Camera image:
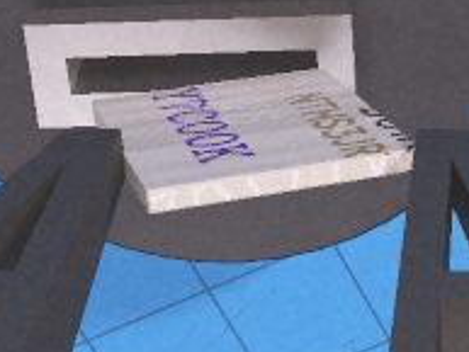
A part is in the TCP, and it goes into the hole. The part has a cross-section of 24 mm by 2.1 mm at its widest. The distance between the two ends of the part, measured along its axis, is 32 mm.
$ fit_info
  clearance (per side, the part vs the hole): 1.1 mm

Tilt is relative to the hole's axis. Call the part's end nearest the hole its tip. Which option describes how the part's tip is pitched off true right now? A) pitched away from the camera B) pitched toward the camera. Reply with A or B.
A
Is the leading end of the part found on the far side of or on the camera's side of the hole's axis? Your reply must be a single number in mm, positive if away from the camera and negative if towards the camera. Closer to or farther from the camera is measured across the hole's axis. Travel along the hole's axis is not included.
-1
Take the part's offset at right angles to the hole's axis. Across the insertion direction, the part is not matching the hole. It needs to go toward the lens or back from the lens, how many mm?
Back from the lens, 1 mm.
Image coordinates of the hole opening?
x=193, y=71
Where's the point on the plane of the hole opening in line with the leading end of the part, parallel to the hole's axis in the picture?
x=215, y=68
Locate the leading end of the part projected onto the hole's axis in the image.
x=188, y=96
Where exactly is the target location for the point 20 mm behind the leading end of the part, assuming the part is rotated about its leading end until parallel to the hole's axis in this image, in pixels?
x=193, y=186
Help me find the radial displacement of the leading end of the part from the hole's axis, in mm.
2
